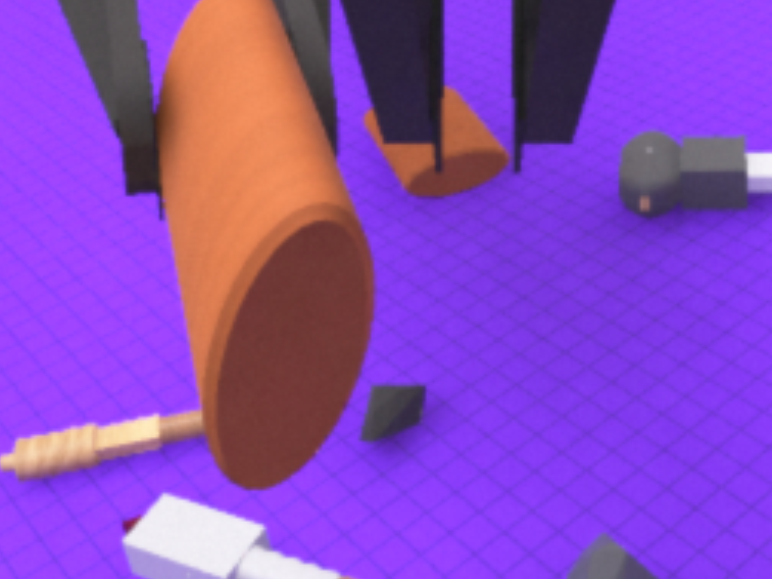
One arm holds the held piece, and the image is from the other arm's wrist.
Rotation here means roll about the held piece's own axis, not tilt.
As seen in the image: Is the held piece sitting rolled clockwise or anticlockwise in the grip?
Clockwise
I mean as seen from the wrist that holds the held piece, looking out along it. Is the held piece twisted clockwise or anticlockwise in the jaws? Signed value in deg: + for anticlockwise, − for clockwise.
12
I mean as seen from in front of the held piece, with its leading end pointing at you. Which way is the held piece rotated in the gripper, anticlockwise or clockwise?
Clockwise
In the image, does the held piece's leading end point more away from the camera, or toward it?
Toward
